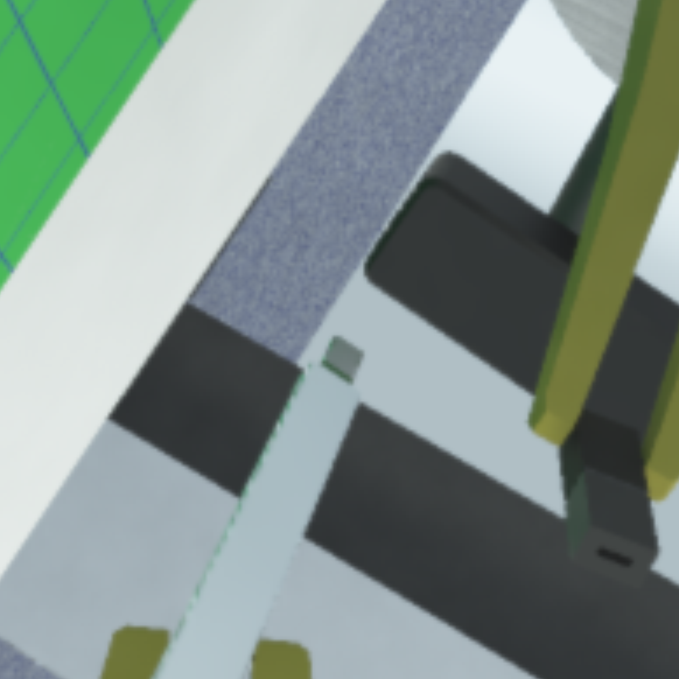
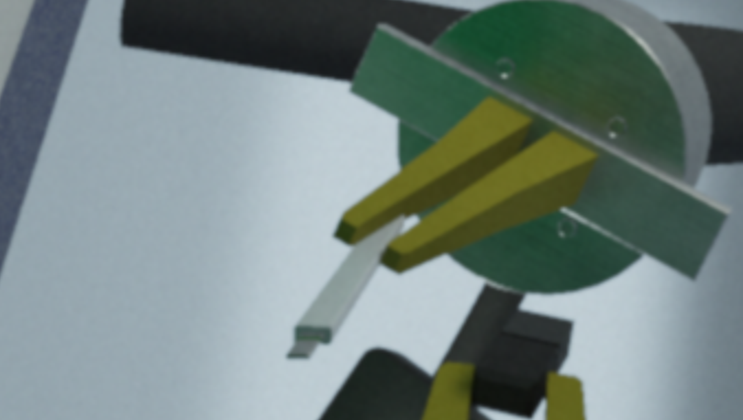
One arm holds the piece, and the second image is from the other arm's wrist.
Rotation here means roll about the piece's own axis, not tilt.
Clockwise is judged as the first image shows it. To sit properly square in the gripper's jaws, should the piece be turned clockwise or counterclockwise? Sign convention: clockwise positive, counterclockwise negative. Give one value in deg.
-26
